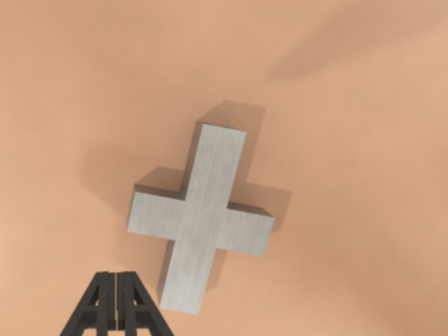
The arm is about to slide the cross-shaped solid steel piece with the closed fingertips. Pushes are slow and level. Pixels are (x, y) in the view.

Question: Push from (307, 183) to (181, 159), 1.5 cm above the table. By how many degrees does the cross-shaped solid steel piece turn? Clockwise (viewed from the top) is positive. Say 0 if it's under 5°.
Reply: -35

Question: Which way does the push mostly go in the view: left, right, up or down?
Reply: left
